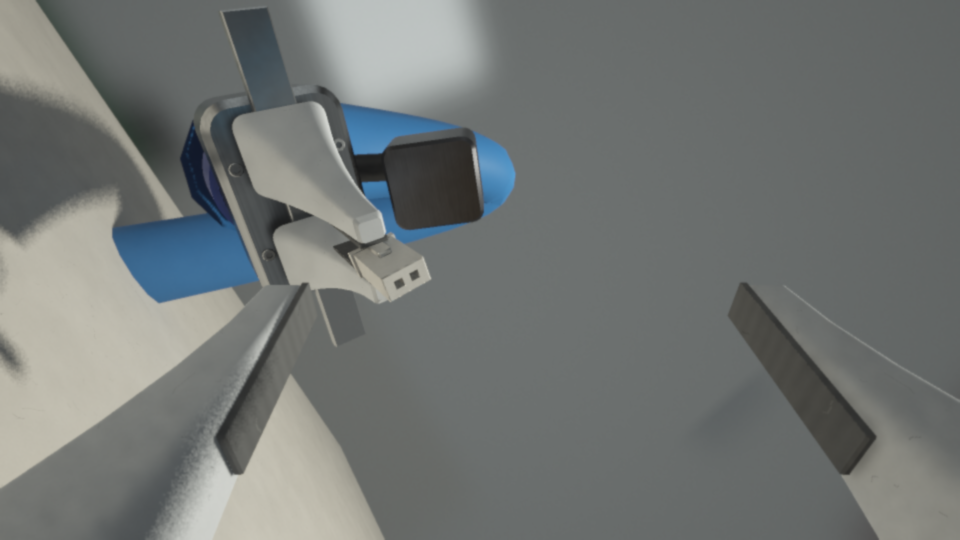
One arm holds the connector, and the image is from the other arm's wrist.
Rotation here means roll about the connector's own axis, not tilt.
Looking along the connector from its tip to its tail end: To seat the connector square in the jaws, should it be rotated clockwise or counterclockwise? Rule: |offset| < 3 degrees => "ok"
Clockwise

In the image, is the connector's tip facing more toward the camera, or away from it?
Toward
